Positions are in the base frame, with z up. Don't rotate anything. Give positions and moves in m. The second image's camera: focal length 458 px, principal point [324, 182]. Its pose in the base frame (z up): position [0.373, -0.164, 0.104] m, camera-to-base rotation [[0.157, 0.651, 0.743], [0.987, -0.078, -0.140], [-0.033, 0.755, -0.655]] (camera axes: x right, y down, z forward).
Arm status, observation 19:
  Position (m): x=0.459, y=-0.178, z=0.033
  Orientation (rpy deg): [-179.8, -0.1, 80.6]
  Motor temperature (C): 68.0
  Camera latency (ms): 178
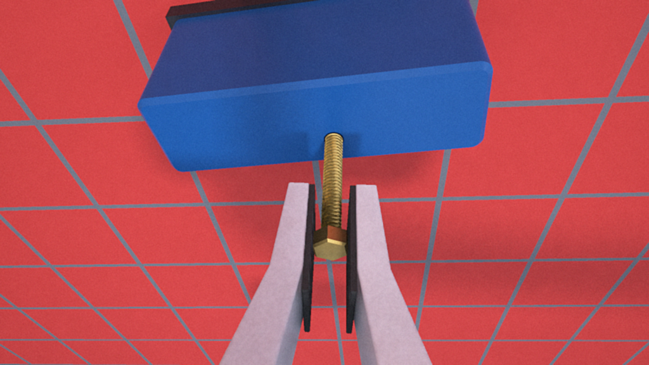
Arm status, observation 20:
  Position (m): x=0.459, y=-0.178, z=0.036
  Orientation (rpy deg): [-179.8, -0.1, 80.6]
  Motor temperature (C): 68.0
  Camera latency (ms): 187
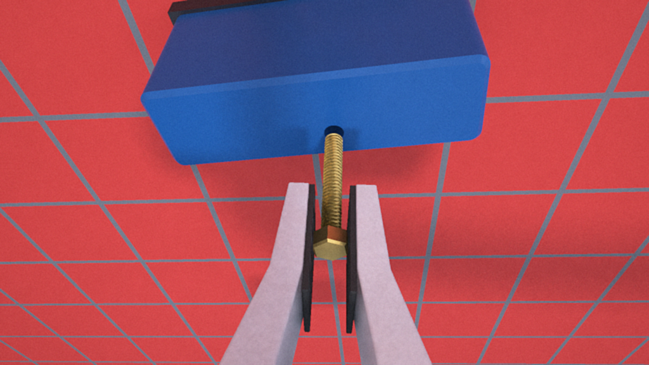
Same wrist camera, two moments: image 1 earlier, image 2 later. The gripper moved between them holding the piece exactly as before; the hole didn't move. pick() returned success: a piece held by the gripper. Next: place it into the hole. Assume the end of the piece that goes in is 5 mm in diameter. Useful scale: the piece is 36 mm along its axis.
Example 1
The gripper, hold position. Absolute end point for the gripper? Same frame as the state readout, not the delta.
x=0.459, y=-0.178, z=0.036
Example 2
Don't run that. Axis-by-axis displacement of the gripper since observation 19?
x=0.000, y=0.000, z=0.003
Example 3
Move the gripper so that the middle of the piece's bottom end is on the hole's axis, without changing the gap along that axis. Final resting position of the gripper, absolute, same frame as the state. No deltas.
x=0.459, y=-0.178, z=0.036
